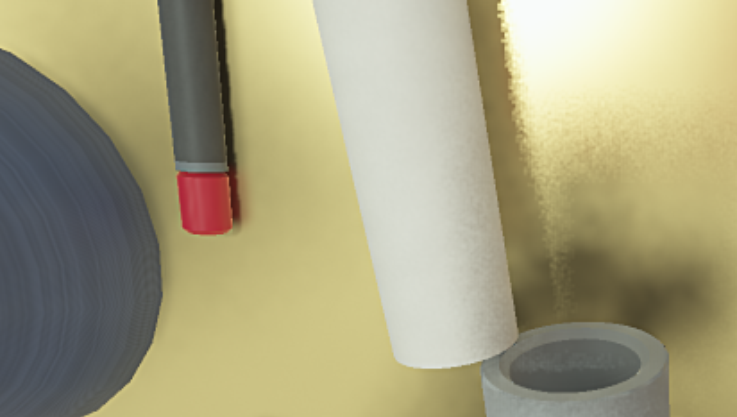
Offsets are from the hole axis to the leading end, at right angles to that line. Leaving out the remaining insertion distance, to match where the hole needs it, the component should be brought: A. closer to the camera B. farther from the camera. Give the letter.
A

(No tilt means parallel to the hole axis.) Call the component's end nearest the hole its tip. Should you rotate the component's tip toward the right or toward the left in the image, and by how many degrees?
Toward the left, 2.4°

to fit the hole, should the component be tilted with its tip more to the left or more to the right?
left

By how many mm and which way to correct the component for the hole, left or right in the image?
19 mm right

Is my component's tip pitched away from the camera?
No.
